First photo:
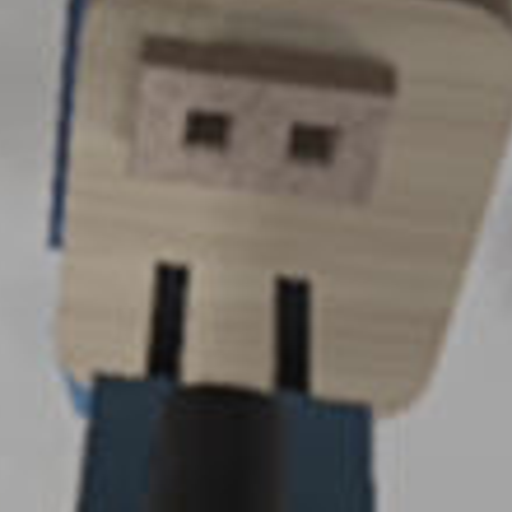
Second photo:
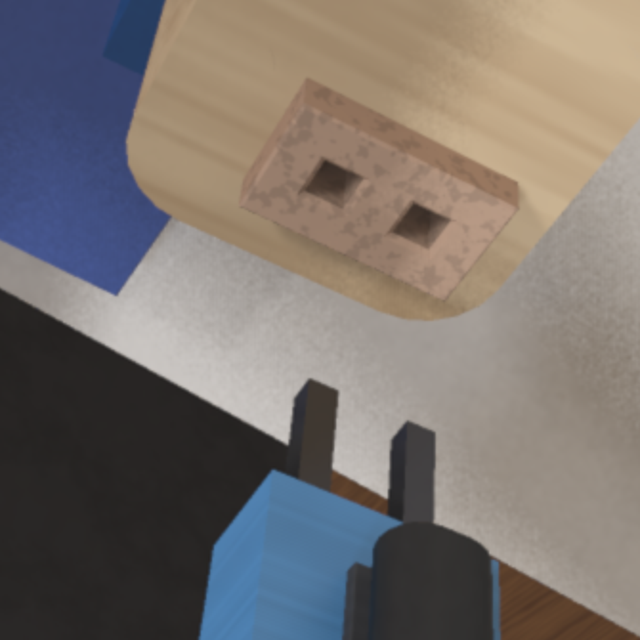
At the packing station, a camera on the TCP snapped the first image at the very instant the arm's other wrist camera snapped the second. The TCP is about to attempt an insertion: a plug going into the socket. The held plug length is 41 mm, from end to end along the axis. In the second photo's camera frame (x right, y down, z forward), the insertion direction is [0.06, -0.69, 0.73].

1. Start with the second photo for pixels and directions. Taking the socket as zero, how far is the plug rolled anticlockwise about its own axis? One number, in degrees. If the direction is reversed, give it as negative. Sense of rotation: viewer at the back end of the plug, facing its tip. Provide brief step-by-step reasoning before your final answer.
Across its tip, its midline runs from [301, 388] to [427, 442]
Matched to the socket, that would run from [301, 388] to [427, 442]
So it's rolled about 0°
Final answer: 0
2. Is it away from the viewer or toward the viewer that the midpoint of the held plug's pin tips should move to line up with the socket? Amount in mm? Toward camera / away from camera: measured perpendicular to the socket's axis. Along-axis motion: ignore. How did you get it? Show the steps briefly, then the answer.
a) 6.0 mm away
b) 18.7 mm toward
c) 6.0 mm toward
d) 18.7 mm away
The second photo: tip at [365, 415], socket at [377, 209]
The first photo: tip at [231, 282], socket at [258, 138]
Let g be the gap along the axis, d the offset away from the second photo's camera, and s the offset to the right in the second photo
s ≈ 0.1 mm
In the second photo it looks 22.2 mm out along the axis: 0.6 g + 0.8 d = 22.2
In the first photo it looks 14.3 mm out along the axis: 0.64 g - 0.72 d + 0.26 s = 14.3
Solving: g = 29.0 mm, d = 6.0 mm
Final answer: c
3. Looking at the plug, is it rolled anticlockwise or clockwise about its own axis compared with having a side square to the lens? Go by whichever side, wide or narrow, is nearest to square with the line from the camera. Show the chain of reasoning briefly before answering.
Across its tip, its midline runs from [301, 388] to [427, 442]
Square to the camera, that would run from [293, 410] to [437, 420]
So it's rolled about 26° clockwise
Final answer: Clockwise
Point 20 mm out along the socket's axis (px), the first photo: [253, 260]
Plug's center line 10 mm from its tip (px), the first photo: [227, 356]
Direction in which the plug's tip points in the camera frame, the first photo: [0.06, -0.69, 0.73]
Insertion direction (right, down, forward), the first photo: [0.06, -0.69, 0.73]
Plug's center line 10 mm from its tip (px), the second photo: [360, 483]
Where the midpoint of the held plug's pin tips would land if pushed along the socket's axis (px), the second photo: [376, 248]
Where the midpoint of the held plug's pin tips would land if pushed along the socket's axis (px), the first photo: [240, 100]
